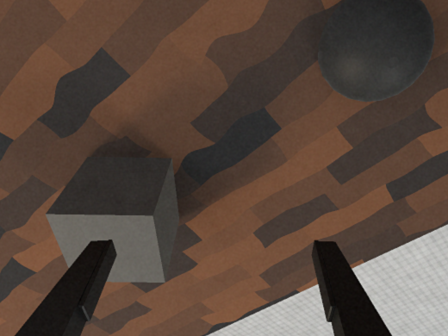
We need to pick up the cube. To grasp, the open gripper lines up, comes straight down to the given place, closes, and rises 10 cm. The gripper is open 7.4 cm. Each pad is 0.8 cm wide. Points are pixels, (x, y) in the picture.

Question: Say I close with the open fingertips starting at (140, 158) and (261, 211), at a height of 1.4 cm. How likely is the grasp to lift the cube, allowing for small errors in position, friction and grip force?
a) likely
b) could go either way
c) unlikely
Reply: c
